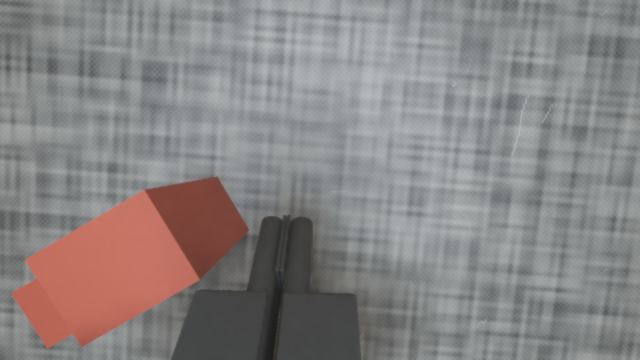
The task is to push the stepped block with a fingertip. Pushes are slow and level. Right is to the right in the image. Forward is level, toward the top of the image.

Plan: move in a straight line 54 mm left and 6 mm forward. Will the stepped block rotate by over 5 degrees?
Yes
